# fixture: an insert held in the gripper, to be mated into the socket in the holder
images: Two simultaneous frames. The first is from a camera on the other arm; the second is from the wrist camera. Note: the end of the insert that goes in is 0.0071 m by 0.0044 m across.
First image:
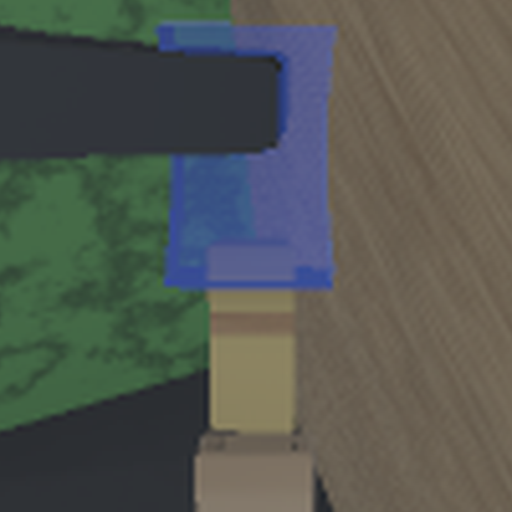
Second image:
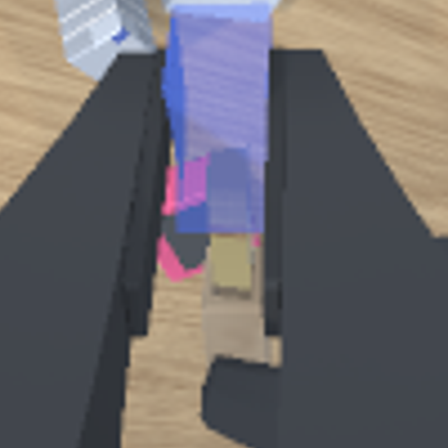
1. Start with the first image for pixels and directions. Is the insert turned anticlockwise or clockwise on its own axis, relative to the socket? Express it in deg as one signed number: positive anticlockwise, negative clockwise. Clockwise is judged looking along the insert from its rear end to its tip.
0.0
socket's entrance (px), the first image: (256, 442)
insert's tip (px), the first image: (254, 424)
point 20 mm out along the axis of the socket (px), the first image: (250, 214)
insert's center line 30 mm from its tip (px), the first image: (250, 71)
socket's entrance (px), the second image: (234, 275)
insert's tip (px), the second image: (233, 267)
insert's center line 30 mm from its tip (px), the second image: (220, 70)
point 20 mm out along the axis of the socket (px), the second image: (225, 153)
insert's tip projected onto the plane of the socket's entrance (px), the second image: (234, 276)
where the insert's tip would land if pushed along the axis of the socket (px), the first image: (254, 442)
